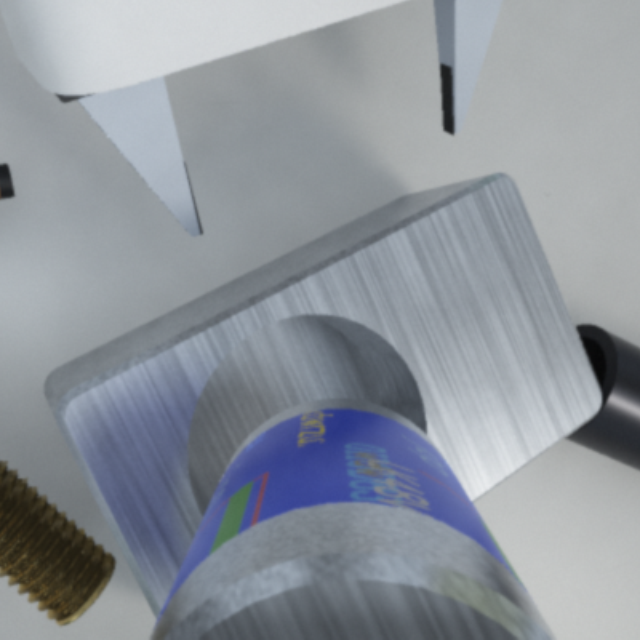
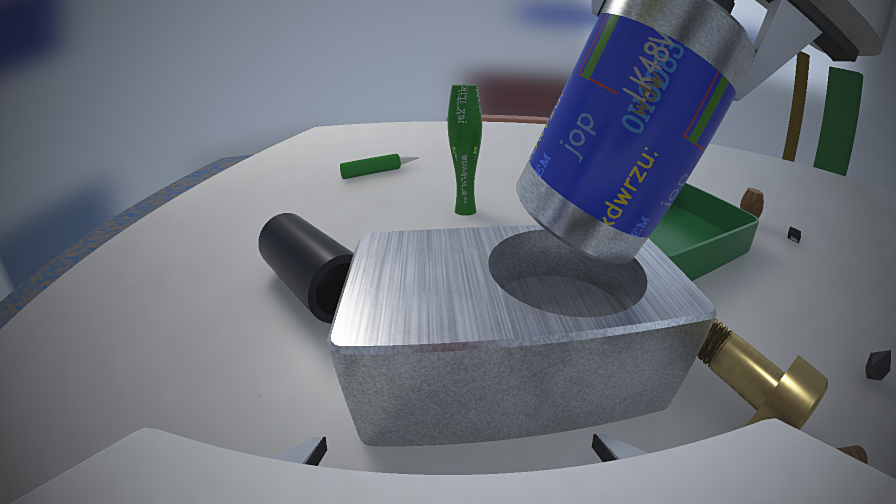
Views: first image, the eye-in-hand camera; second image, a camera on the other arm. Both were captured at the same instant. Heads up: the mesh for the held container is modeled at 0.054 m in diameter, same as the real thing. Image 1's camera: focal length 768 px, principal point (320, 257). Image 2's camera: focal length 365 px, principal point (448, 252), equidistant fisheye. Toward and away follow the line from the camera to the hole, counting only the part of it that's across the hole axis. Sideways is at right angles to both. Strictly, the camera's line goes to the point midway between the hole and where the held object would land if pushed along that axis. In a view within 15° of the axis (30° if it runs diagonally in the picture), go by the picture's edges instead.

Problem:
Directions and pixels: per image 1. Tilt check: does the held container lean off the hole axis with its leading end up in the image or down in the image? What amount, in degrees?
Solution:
up, 14 deg
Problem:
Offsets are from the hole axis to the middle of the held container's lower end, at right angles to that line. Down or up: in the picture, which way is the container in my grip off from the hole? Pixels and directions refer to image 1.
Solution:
down
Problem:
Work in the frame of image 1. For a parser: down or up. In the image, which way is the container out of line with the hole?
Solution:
down
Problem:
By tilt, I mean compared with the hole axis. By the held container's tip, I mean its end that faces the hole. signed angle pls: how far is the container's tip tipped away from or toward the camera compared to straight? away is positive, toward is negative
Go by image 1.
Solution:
+18°
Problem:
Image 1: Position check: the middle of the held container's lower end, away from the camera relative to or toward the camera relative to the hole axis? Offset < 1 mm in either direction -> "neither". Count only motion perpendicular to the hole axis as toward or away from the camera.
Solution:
away
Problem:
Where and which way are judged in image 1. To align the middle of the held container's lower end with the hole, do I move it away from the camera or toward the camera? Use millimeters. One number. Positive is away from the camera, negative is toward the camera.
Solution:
-8
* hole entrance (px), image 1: (315, 443)
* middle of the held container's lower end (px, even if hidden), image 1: (338, 519)
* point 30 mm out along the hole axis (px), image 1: (372, 470)
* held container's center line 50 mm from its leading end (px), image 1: (345, 631)
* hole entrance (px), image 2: (569, 265)
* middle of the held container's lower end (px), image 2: (575, 220)
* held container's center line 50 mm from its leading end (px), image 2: (640, 107)
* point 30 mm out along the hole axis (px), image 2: (580, 187)
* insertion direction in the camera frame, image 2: [0.02, 0.87, 0.49]
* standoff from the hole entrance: 12 mm
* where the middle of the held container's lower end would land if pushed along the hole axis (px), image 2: (571, 247)
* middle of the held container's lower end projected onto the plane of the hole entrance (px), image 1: (317, 506)
